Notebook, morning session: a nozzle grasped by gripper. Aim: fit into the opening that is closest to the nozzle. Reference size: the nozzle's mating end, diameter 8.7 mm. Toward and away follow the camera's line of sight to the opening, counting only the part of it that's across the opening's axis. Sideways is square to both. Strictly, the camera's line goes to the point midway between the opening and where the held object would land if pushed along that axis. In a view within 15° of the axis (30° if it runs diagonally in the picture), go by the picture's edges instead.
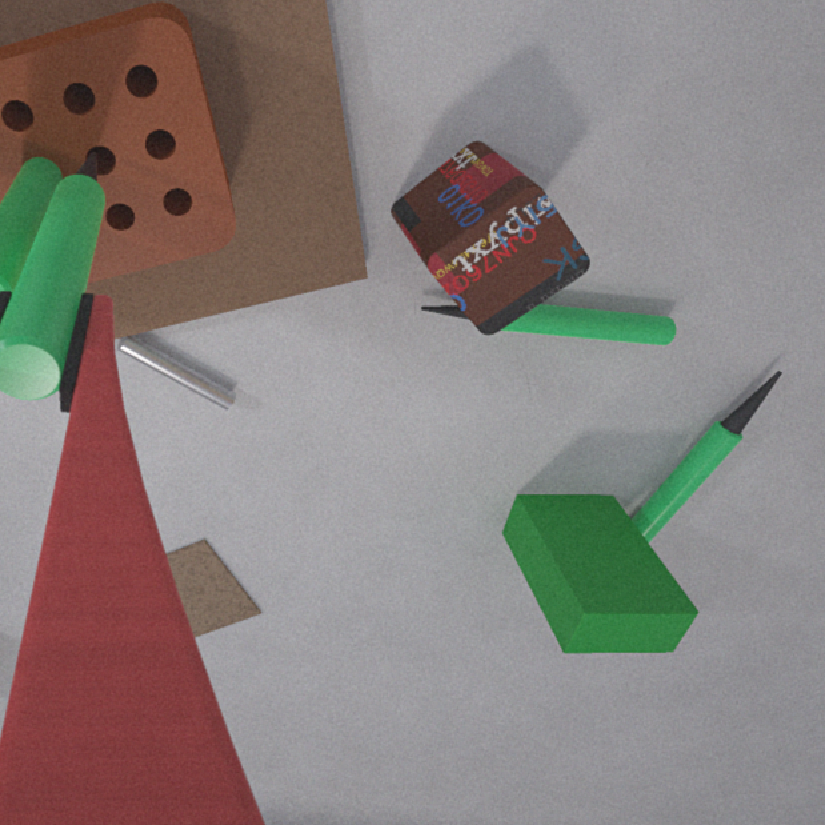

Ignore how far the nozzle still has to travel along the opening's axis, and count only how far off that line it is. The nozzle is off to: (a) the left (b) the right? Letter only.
a
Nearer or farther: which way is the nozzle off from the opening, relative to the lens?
Nearer
